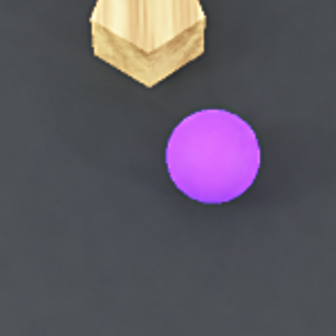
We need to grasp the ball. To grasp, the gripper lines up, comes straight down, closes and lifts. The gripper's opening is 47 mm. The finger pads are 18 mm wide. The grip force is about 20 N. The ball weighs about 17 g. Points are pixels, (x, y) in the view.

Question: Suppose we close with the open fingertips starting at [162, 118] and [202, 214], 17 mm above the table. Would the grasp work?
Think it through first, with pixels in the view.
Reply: Way in: clear.
The fingers overlap it by 20 mm from their tips.
Width at the pads: 36 mm
Once gripped, the pads press on it about 10° from head-on.
Weight: about 17 g
Center of mass: [213, 156], 12 mm horizontally from the middle of where it's gripped
The pads can hold that.
Answer: Yes.
